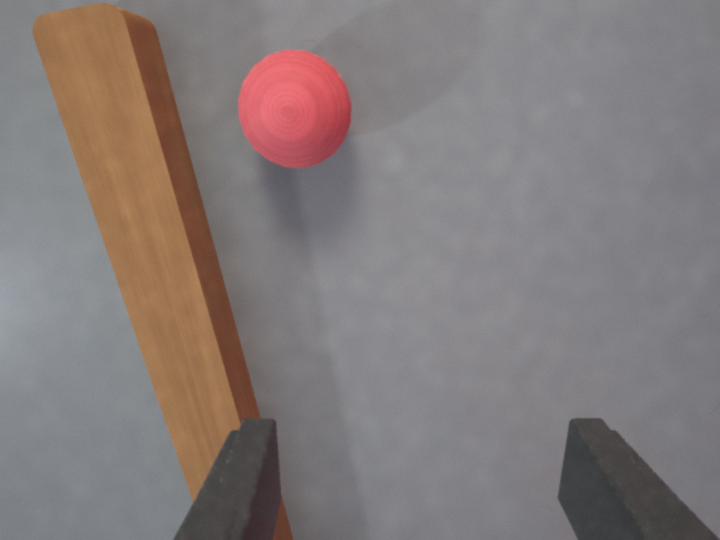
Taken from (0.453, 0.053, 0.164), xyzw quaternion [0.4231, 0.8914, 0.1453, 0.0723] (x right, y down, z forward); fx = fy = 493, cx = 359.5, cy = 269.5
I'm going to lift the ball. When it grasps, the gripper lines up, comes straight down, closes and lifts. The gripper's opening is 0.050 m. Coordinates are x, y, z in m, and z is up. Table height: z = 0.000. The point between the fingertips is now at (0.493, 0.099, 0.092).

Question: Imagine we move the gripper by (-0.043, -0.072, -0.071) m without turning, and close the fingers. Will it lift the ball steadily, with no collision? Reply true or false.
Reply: false
